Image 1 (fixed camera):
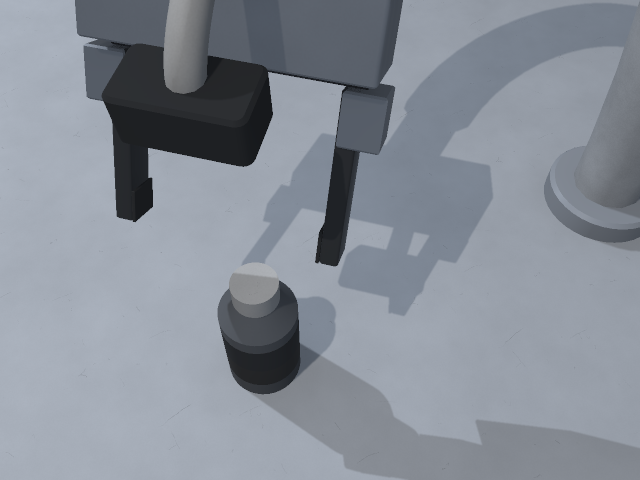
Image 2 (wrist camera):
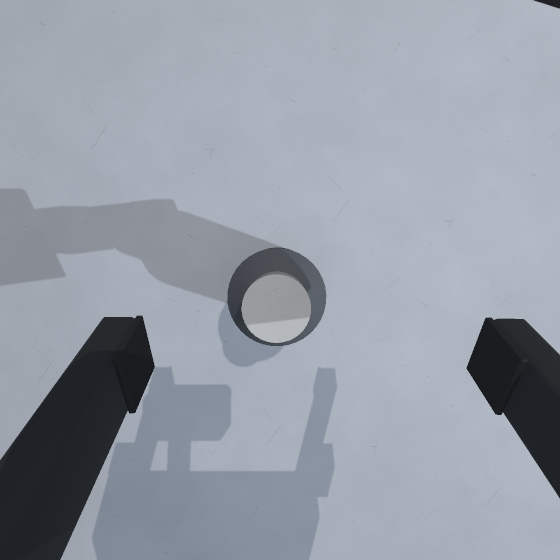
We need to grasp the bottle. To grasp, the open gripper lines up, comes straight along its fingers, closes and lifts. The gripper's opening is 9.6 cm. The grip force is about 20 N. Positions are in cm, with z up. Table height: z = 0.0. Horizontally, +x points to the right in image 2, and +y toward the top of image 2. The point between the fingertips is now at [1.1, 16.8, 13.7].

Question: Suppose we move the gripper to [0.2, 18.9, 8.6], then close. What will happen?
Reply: It's held firmly, and lifts cleanly.

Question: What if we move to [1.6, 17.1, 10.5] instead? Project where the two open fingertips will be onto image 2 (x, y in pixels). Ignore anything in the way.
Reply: [193, 312] and [443, 313]

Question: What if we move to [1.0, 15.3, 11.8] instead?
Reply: [170, 368] and [442, 369]

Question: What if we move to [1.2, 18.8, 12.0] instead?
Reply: [169, 270] and [453, 271]

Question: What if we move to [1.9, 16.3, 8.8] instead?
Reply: [211, 322] and [431, 323]

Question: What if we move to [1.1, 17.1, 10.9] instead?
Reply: [177, 314] and [432, 315]

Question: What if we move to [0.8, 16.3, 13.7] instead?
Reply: [140, 358] and [464, 360]

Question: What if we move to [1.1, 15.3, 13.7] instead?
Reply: [151, 390] and [472, 391]

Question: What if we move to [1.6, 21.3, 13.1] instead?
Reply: [169, 190] and [489, 192]
